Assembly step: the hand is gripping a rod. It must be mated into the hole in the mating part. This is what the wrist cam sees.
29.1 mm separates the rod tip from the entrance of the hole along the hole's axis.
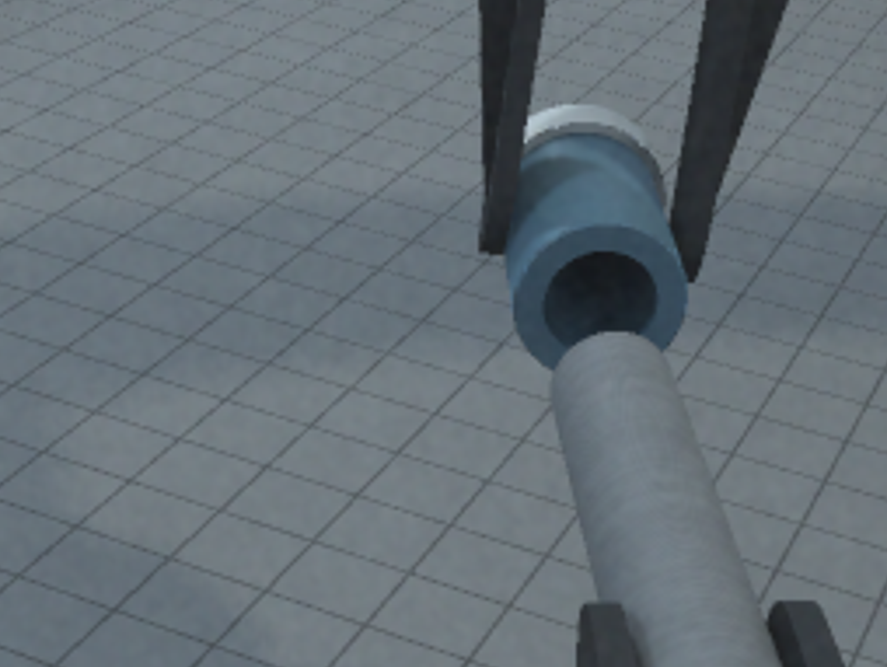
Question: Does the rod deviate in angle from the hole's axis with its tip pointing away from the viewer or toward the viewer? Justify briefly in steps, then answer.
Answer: If it were straight, the rod would be seen about 29° from end-on
It's seen about 27° from end-on
Its tail end leans 29 - 27 = 2° toward the viewer, so its tip points away from the viewer
=> away
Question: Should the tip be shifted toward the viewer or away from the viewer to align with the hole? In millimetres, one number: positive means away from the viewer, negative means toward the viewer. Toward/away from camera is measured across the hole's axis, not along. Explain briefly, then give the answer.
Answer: Tip at (611, 388), hole at (600, 304)
Gap along the axis ≈ 29.1 mm
Pushed straight in, it lands at (587, 288)
Its miss has a component of 18.5 px toward the viewer
Scale that way ≈ 6.65 px/mm
Offset = 18.5 / 6.65 = 2.8 mm
=> 2.8
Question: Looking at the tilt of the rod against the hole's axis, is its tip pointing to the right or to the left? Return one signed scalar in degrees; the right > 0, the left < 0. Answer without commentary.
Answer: -2
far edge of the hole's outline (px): (612, 353)
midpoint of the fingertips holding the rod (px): (687, 641)
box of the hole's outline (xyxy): [543, 251, 657, 355]
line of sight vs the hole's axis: 26°
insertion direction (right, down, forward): [0.01, -0.57, 0.82]
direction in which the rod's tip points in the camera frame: [0.00, -0.54, 0.84]
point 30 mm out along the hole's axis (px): (626, 408)
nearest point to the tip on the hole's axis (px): (625, 405)
